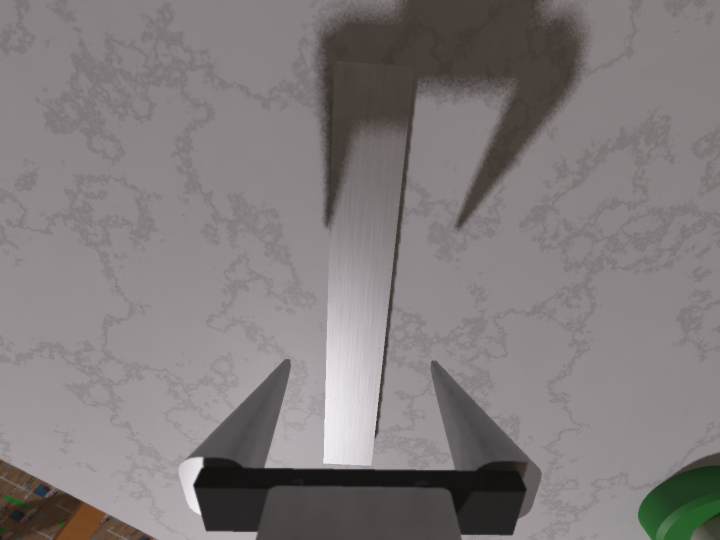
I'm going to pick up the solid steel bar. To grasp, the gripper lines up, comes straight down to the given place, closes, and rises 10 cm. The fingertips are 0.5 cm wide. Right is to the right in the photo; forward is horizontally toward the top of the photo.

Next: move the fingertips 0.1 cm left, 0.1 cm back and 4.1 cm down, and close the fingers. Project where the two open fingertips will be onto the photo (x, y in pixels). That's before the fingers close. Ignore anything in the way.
[303, 319] and [415, 320]

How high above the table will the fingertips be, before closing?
0.6 cm

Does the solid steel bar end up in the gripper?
Yes.

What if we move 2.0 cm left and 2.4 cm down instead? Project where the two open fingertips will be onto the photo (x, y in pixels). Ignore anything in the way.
[263, 333] and [384, 335]

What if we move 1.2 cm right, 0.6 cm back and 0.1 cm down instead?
[316, 372] and [454, 374]

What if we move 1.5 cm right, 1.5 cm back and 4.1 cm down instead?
[331, 339] and [440, 340]

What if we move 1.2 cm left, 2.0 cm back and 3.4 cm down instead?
[284, 352] and [395, 353]

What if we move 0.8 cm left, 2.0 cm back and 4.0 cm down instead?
[294, 347] and [402, 348]

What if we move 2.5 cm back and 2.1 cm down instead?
[302, 374] and [419, 375]

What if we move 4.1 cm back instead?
[297, 427] and [424, 429]
